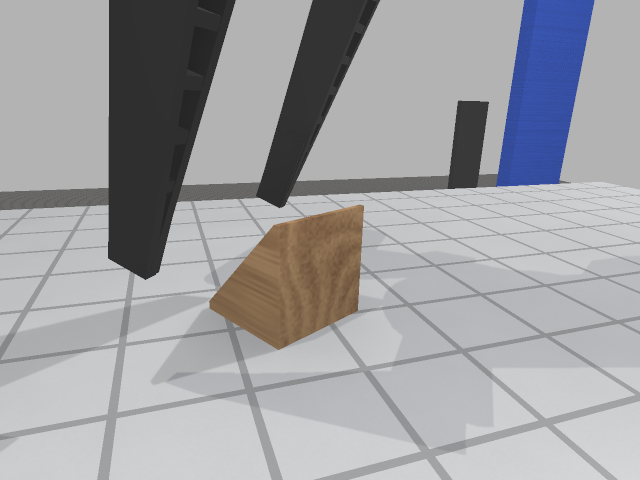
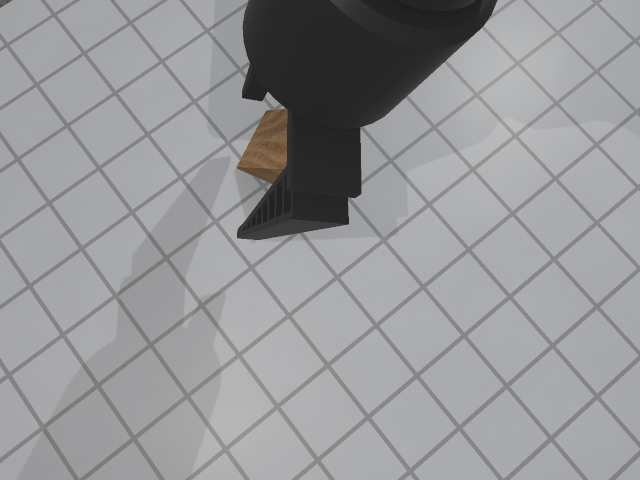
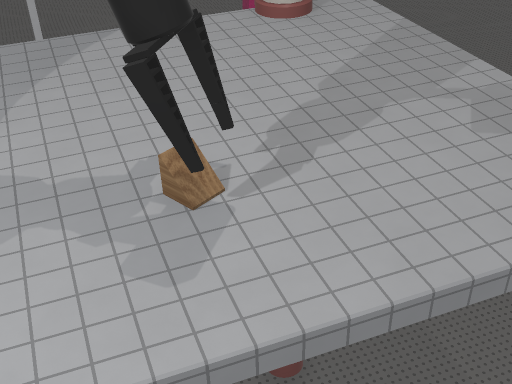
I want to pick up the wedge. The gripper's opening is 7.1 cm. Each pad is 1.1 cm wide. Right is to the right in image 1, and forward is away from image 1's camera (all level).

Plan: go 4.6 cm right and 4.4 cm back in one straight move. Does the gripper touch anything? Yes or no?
Yes
